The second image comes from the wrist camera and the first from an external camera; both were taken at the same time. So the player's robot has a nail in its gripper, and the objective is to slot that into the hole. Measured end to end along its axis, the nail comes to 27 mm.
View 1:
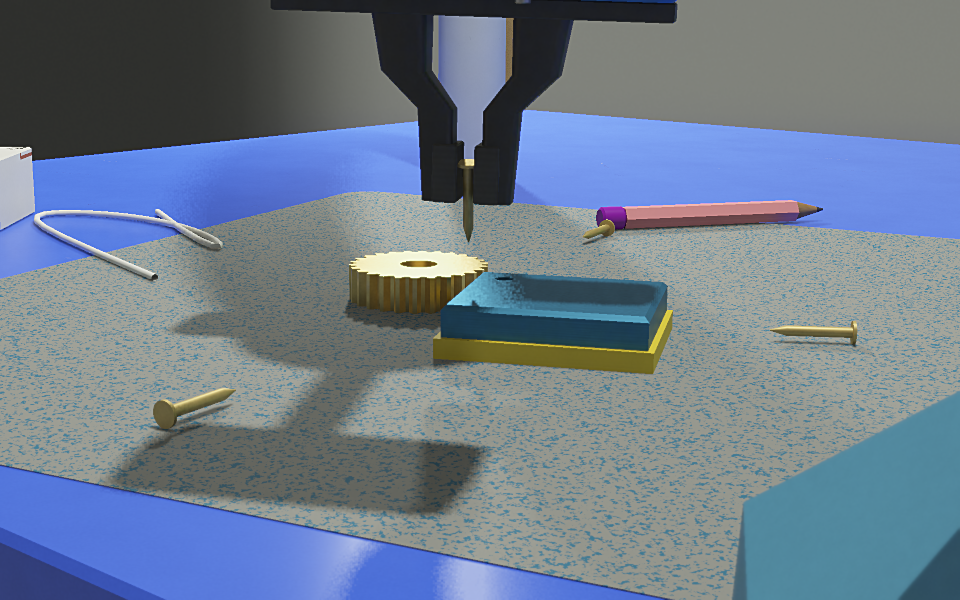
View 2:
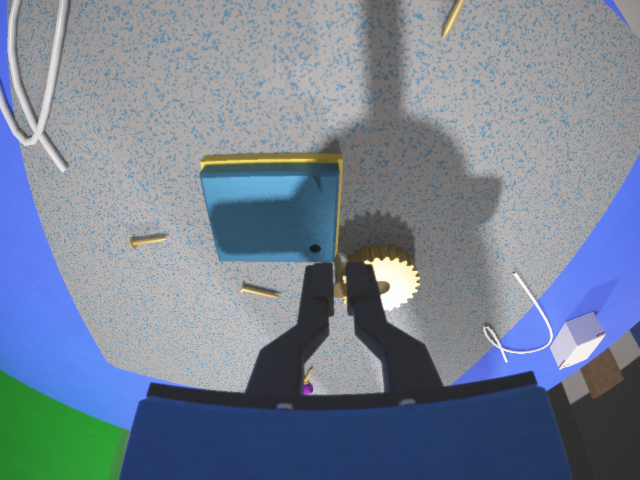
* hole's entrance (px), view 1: (504, 278)
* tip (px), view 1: (468, 242)
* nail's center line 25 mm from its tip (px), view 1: (468, 167)
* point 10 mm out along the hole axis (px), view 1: (504, 248)
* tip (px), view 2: (337, 253)
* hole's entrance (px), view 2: (315, 249)
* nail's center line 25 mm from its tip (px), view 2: (339, 288)
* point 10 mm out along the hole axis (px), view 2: (315, 262)
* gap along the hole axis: 13 mm
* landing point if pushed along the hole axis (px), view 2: (335, 235)
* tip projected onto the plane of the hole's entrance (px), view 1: (468, 282)

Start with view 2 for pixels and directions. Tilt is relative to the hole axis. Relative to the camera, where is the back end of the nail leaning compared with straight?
Toward the camera

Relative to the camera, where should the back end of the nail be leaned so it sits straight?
Away from the camera

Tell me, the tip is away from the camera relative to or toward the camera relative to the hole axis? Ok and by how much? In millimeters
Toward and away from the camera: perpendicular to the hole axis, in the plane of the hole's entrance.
toward, 8 mm

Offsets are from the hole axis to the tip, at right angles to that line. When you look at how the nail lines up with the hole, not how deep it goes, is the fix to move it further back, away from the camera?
Yes
